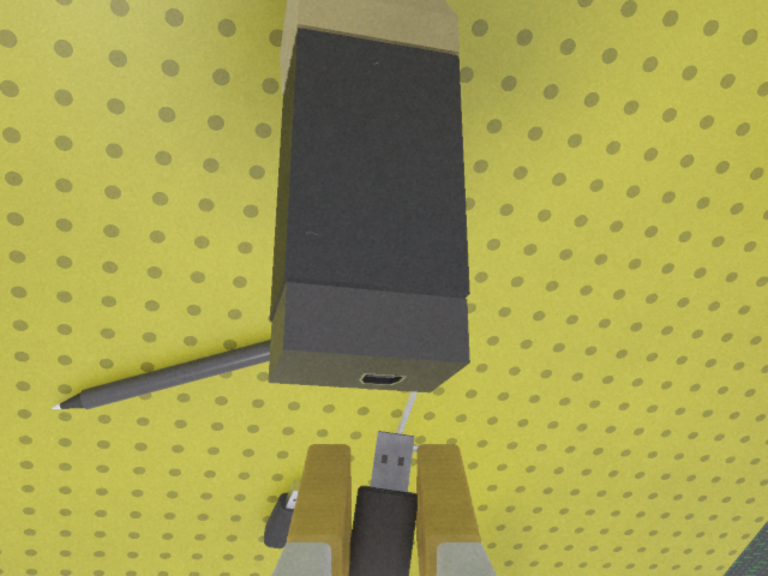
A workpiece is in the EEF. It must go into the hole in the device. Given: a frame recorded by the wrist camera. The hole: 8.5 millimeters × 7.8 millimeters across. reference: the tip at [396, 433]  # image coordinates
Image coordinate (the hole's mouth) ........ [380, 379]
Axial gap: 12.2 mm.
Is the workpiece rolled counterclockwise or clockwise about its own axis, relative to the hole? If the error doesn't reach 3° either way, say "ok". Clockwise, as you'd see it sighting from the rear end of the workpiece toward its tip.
counterclockwise
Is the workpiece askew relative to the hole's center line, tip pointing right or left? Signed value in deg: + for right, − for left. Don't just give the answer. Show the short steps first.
Tip at [396, 433]
20 mm back along its center line: [383, 528]
If it were straight, that would be at [396, 529]
The difference has a component of 13.2 px left
At about 4.73 px/mm, that's 13.2 / 4.73 = 2.8 mm
Its rear end leans asin(2.8 / 20) = 8° that way, so its tip points right
So: 8
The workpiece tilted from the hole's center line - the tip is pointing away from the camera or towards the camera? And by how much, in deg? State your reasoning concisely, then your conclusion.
If it were straight, the workpiece would be seen about 80° from end-on
It's seen about 89° from end-on
Its rear end leans 89 - 80 = 9° away from the camera, so its tip points towards the camera
So: 9° towards
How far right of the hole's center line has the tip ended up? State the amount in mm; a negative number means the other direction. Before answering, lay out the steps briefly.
Tip at [396, 433], hole at [380, 379]
Gap along the axis ≈ 12.2 mm
Pushed straight in, it lands at [395, 379]
Its miss has a component of 14.9 px right
Scale that way ≈ 4.44 px/mm
Offset = 14.9 / 4.44 = 3.4 mm
So: 3.4
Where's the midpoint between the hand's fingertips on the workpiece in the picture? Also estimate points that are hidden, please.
[383, 491]
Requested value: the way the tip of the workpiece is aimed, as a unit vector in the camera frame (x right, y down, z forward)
[0.14, -0.97, 0.21]
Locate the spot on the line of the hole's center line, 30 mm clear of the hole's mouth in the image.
[380, 518]
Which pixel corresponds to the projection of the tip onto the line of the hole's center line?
[380, 433]
